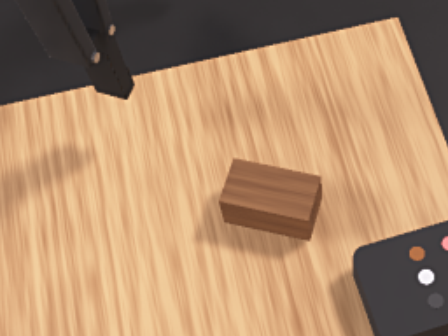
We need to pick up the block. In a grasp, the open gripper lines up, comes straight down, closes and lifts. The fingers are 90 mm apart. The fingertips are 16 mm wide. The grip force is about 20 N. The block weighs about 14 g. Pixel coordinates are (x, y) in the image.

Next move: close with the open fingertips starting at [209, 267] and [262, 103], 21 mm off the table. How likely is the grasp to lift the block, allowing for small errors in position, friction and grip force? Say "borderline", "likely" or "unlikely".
borderline
